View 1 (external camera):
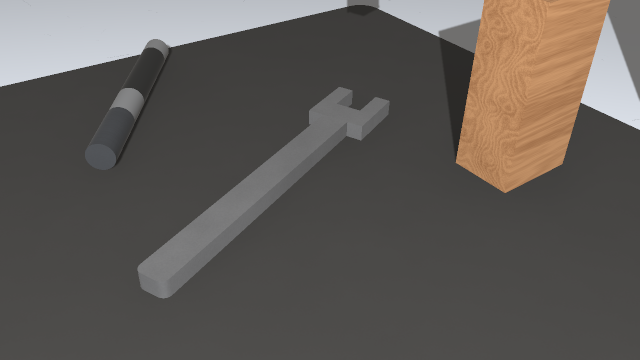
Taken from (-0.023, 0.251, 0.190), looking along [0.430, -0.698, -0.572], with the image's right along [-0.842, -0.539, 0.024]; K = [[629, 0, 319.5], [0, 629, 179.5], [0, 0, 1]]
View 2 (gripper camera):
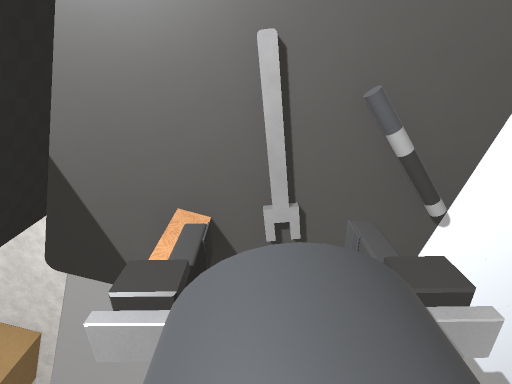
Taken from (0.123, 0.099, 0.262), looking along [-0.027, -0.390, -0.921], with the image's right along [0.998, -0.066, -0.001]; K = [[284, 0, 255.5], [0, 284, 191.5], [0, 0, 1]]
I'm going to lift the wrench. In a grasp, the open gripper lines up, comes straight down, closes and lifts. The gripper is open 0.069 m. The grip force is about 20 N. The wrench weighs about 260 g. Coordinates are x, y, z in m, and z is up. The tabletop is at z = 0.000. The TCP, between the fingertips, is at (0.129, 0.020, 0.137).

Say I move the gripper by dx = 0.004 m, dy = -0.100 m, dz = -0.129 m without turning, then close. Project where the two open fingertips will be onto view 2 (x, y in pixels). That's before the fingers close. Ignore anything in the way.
(244, 252) and (308, 252)

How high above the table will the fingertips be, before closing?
0.007 m

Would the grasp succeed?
No.

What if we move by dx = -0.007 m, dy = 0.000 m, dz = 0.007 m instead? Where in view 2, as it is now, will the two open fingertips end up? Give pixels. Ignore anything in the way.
(195, 246) and (335, 244)

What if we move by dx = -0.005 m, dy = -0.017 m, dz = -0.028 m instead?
(213, 237) and (322, 235)

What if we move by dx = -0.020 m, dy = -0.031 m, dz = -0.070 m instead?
(203, 225) and (291, 224)
